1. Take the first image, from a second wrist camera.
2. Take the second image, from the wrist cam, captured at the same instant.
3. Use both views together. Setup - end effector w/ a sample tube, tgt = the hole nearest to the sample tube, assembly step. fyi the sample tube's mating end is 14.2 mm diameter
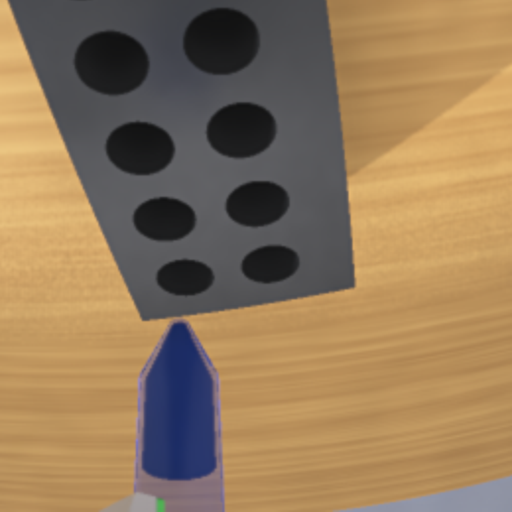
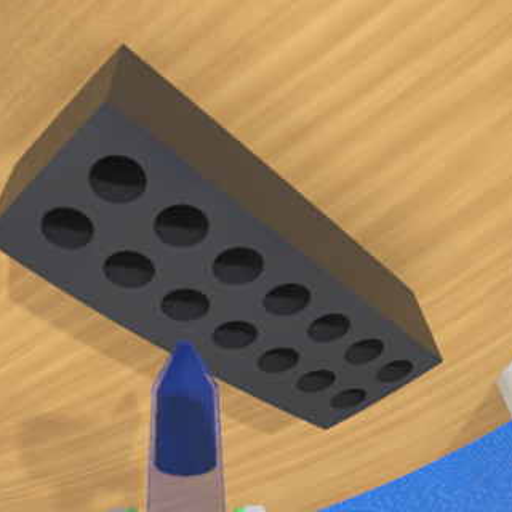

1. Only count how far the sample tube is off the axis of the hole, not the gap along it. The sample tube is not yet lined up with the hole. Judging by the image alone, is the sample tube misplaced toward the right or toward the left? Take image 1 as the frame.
Toward the right
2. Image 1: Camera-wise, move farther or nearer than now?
Farther
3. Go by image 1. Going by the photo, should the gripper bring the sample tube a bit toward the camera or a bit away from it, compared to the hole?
A bit away from the camera, 6.3 mm.
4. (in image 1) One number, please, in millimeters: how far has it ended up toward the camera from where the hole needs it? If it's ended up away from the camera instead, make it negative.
+6.3 mm
